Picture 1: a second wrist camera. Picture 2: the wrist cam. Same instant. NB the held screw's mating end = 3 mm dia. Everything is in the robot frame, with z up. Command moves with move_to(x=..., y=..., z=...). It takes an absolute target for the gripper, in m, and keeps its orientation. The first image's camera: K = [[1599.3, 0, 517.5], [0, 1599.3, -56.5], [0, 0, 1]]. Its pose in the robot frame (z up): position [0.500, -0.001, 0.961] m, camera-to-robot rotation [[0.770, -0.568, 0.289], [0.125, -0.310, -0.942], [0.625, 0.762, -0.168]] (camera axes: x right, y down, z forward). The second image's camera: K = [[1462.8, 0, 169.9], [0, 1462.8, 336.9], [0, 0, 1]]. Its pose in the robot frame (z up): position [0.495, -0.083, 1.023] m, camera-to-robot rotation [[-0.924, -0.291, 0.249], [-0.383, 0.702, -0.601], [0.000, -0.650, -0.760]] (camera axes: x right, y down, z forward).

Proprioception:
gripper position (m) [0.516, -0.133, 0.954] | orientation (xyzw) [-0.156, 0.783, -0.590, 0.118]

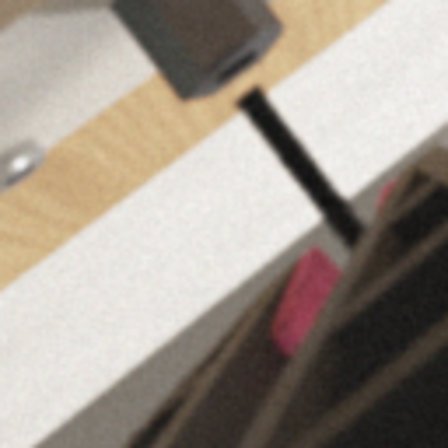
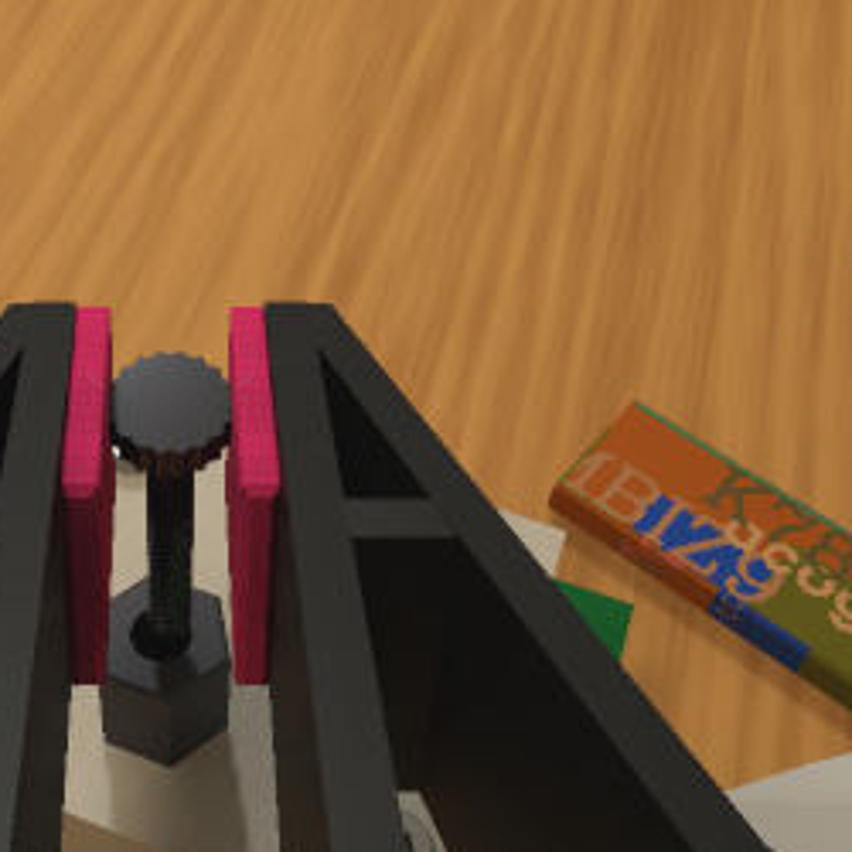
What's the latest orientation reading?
[-0.156, 0.783, -0.590, 0.118]
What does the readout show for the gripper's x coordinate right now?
0.516
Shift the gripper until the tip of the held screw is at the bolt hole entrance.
move_to(x=0.517, y=-0.133, z=0.952)
